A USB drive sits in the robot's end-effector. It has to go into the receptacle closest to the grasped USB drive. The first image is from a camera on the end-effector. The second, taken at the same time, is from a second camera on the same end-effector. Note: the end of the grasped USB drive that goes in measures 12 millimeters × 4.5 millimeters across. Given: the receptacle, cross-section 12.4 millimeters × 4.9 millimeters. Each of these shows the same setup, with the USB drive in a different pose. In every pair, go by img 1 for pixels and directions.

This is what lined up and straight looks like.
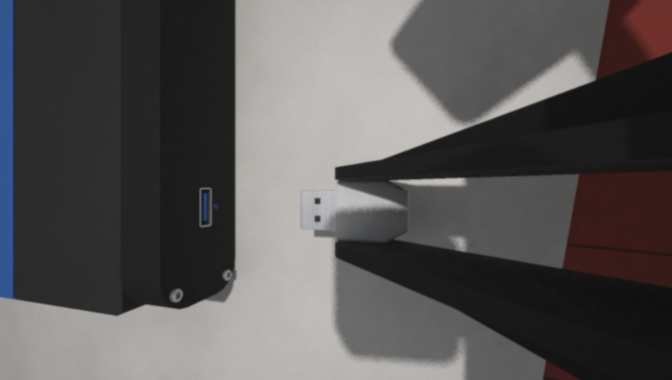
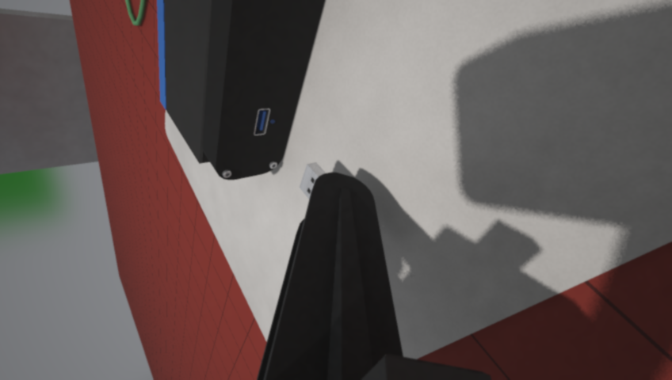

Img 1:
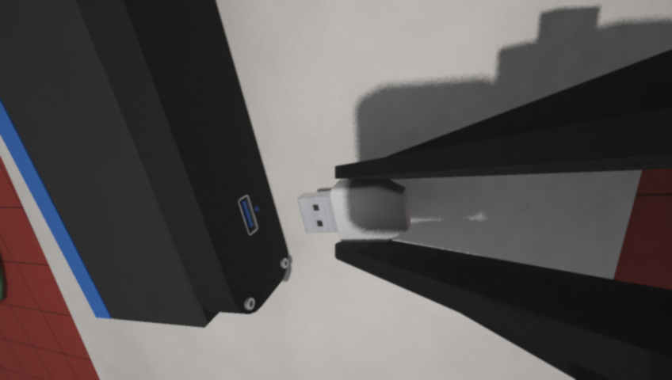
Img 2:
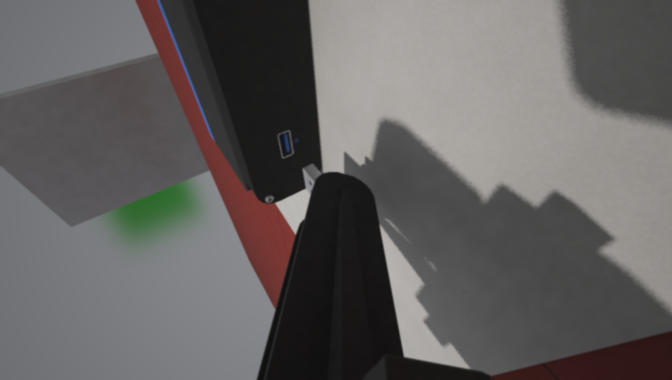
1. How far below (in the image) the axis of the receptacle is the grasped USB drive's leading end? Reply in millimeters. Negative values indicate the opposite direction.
0.7
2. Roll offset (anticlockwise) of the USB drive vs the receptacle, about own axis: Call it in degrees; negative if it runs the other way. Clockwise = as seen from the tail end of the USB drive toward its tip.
2
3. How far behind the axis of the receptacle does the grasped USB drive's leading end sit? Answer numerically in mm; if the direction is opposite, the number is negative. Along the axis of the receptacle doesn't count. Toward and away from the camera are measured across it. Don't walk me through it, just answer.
-1.4
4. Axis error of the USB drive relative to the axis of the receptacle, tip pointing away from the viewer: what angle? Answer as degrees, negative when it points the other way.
0
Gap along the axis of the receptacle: 22.6 mm
